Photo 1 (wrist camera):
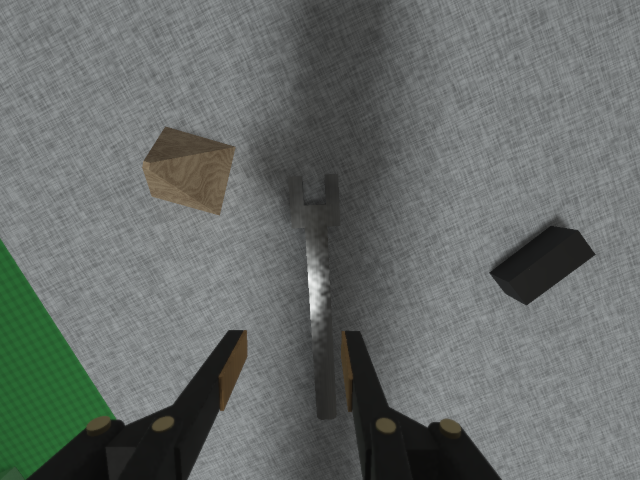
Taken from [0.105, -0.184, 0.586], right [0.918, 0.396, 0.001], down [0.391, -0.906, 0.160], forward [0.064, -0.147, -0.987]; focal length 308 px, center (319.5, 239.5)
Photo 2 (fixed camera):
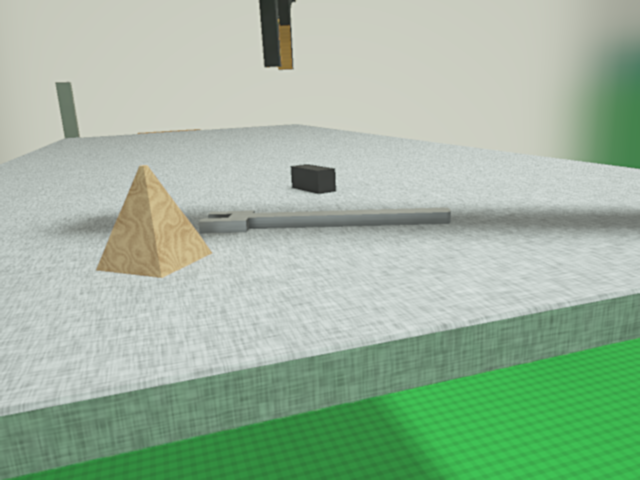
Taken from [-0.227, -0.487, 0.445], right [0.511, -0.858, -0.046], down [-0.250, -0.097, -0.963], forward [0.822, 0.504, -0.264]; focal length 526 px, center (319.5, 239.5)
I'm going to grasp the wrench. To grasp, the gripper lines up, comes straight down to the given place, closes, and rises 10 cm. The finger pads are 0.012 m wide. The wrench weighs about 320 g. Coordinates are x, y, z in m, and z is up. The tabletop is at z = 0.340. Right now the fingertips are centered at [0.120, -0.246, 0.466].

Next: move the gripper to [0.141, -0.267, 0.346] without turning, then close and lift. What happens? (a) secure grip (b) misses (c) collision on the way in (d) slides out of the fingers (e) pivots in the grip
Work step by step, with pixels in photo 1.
Open fingertips: [296, 302] and [344, 303]
Their height above the table: 0.006 m
Way in: clear.
The fingers overlap it by 0.004 m from their tips.
Width at the pads: 0.017 m
Once gripped, the pads press on it head-on.
Weight: about 320 g
Center of mass: [319, 292], 0.009 m horizontally from the middle of where it's gripped
The pads can hold that.
Answer: a
